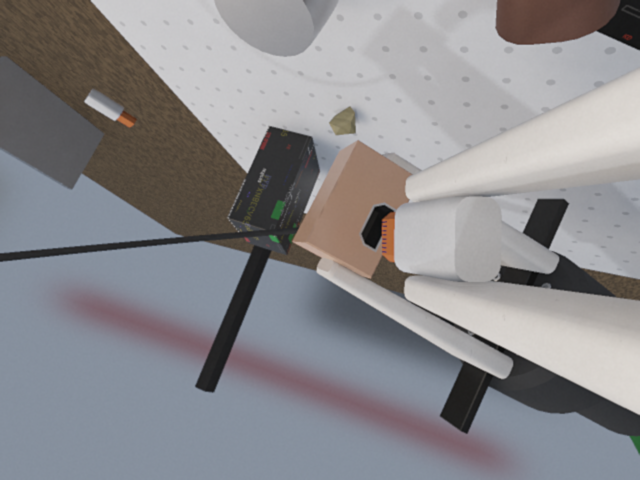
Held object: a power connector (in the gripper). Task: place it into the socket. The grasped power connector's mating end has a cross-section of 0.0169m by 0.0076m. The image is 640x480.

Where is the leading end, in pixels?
(391, 236)

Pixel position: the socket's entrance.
(376, 225)

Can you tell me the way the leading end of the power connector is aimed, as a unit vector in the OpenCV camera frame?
[-0.26, -0.02, 0.96]

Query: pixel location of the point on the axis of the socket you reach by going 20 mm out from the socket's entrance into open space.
(399, 223)

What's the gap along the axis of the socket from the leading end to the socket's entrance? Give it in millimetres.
19.5 mm

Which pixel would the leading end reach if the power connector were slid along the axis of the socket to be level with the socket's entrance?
(370, 236)

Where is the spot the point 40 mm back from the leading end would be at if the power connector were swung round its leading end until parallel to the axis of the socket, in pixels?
(459, 237)

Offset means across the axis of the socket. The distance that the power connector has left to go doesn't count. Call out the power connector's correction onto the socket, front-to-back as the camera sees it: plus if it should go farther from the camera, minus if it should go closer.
+2.6 mm

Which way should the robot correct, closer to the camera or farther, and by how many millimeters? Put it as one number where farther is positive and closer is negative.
+2.6 mm

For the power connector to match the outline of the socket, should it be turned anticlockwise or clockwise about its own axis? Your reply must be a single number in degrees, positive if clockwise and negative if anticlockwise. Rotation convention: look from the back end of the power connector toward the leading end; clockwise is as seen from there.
28

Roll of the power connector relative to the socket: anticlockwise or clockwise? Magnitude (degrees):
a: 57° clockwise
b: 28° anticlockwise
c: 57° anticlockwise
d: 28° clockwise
b

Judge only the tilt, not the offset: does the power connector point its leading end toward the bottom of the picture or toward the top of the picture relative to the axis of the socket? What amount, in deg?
0°

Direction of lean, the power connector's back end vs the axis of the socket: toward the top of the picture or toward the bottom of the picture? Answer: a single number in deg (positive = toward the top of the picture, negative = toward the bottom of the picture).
0

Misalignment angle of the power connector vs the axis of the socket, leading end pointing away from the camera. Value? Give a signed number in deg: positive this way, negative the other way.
0
